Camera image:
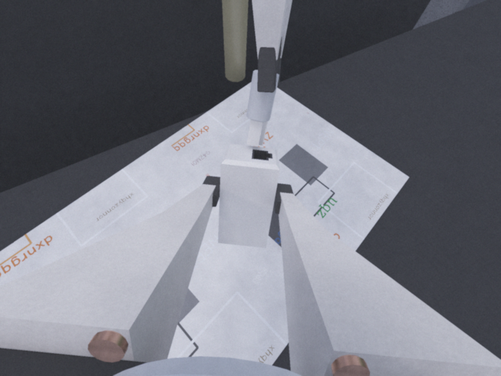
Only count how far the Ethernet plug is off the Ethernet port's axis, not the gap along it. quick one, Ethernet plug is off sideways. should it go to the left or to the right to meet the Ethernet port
to the right
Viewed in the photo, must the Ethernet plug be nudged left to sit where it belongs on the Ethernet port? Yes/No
No
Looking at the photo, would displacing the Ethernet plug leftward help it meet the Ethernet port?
No
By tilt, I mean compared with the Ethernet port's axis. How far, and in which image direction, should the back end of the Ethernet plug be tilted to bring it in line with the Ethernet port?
4° to the left
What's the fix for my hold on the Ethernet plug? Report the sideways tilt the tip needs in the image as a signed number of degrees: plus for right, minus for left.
4°
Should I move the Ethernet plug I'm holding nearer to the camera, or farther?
I should move it nearer.
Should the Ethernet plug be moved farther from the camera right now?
No
